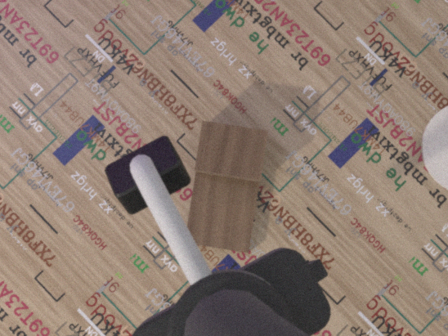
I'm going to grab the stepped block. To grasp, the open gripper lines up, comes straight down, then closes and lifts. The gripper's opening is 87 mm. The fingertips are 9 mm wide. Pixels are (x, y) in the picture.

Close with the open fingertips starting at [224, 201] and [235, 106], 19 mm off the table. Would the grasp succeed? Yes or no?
Yes
